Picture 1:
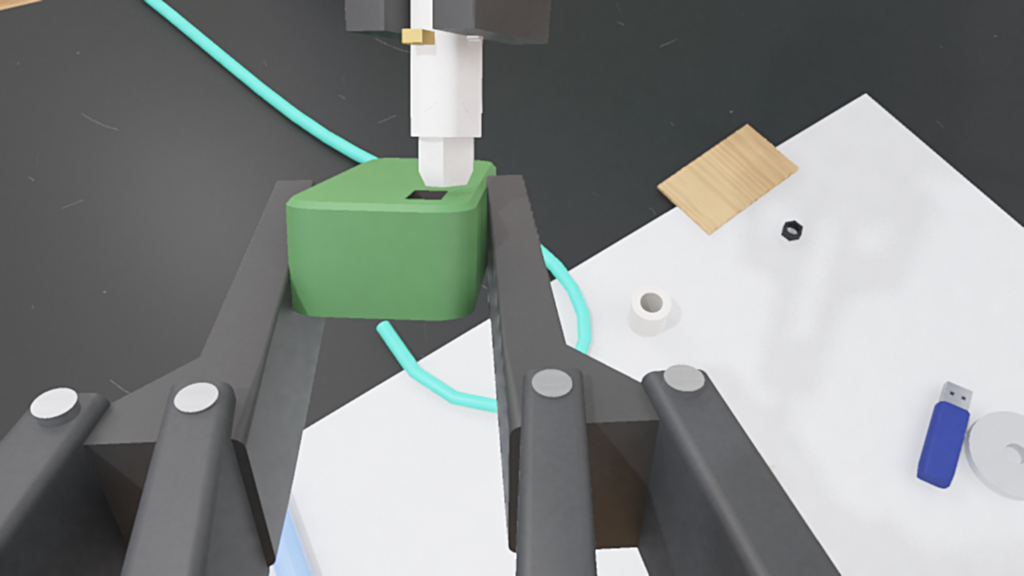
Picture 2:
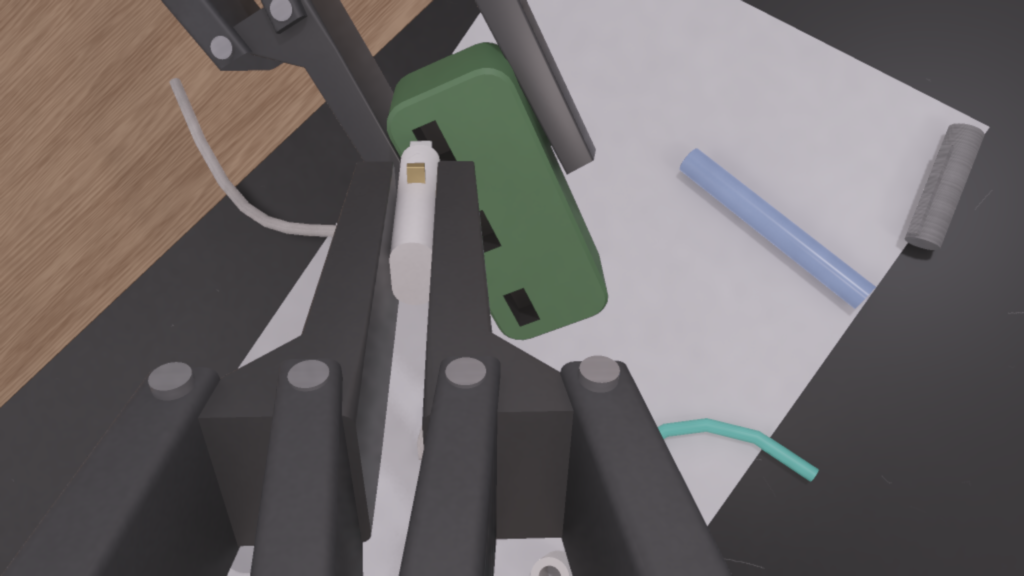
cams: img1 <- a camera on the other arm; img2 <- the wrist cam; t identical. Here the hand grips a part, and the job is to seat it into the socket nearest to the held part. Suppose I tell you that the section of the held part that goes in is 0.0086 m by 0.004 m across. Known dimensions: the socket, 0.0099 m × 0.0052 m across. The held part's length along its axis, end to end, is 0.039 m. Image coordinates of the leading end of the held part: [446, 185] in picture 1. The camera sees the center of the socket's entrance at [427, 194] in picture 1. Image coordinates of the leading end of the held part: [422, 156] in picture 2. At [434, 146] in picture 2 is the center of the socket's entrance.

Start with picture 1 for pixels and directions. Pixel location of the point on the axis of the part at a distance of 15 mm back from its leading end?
[447, 79]
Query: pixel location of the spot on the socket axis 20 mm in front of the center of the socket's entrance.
[426, 52]
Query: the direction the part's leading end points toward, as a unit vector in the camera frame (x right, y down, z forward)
[-0.02, 0.98, 0.20]
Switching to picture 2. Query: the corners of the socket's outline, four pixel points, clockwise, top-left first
[411, 130], [435, 119], [457, 161], [434, 171]
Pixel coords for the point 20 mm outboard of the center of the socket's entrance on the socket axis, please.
[429, 194]
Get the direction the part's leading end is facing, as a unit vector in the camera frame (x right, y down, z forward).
[-0.05, -0.61, 0.79]
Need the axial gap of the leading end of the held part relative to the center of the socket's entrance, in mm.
1.4 mm
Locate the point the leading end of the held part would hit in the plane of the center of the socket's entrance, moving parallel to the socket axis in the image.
[422, 152]
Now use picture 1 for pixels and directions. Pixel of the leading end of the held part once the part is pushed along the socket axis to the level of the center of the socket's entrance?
[446, 195]
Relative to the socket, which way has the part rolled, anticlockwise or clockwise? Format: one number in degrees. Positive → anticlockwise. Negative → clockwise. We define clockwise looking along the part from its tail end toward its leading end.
-25
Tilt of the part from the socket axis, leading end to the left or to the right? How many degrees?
0°
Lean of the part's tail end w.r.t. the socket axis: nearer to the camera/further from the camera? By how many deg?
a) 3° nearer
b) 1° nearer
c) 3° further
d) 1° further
c
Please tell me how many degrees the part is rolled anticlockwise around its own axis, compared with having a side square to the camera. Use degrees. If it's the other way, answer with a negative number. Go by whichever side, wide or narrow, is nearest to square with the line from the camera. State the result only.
-31
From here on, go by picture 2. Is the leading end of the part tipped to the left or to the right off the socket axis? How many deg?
left, 2°
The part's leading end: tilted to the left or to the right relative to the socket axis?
left
